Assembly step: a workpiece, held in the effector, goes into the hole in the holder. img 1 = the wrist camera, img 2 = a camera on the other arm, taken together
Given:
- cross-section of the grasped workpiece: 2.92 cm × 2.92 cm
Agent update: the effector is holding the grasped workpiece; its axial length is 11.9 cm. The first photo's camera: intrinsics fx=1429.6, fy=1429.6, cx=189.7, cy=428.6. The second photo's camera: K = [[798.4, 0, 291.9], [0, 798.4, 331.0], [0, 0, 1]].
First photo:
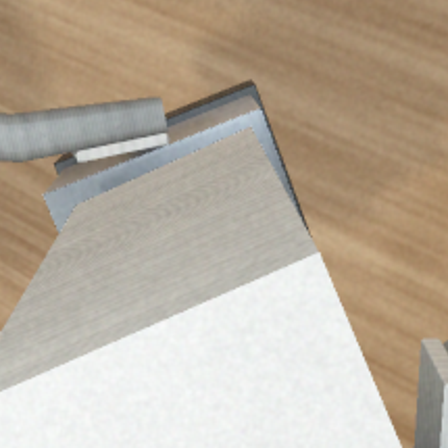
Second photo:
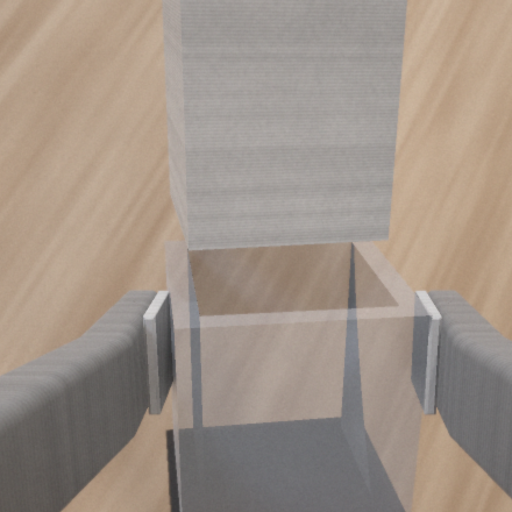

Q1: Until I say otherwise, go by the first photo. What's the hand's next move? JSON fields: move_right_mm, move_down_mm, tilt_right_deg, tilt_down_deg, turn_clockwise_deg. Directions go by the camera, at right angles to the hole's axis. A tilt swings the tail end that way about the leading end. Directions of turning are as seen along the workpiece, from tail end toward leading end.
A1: {"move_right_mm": -1.2, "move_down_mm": 2.7, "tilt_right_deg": 0, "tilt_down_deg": 0, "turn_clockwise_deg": 3}
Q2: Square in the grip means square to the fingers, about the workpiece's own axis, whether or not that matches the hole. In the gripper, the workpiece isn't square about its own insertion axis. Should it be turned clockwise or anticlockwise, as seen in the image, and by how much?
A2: clockwise, 24.8°
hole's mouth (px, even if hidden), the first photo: [193, 260]
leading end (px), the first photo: [201, 253]
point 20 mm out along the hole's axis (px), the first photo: [193, 282]
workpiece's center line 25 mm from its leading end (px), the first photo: [202, 282]
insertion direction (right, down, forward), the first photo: [0.00, -0.28, 0.96]
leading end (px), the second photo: [270, 215]
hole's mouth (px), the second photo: [284, 274]
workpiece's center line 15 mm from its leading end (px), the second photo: [272, 119]
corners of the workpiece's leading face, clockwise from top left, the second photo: [170, 193], [334, 187], [388, 240], [188, 250]
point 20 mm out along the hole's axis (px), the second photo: [287, 150]
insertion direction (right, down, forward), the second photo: [-0.02, 0.90, 0.43]
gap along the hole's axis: 9.3 mm
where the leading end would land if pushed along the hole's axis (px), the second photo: [270, 270]
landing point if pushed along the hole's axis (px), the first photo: [200, 243]
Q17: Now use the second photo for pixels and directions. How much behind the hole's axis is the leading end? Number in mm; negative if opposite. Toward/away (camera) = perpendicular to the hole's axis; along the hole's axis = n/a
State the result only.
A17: 1.7
